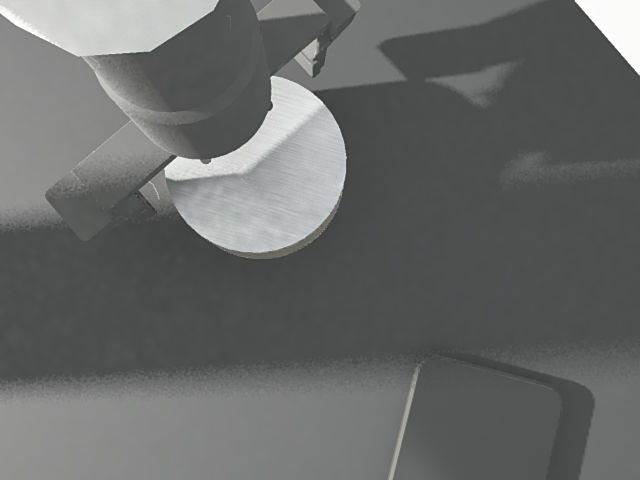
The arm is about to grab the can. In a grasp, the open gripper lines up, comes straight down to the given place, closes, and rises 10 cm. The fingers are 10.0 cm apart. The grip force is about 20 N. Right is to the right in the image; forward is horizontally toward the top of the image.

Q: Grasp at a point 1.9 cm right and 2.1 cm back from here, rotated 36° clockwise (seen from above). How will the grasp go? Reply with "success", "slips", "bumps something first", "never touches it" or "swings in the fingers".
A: success
